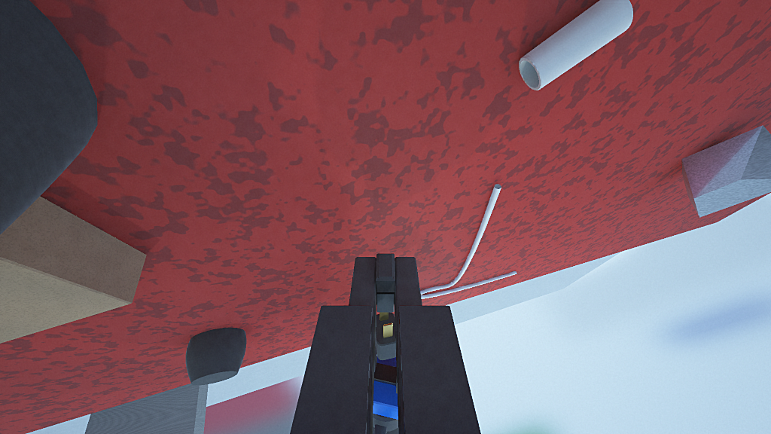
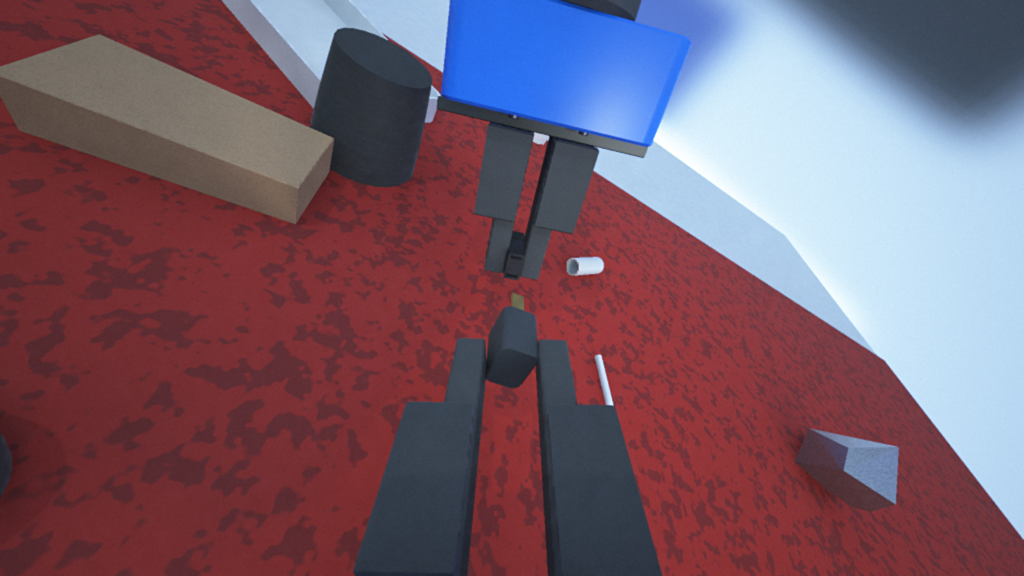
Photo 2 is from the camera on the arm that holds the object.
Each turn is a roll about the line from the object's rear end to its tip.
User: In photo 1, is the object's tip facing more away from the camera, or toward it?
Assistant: Toward

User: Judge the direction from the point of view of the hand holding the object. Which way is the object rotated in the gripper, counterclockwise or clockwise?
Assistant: Clockwise

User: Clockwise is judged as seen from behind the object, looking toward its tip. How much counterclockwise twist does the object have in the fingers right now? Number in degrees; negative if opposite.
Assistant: -24

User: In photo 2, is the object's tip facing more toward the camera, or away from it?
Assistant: Away
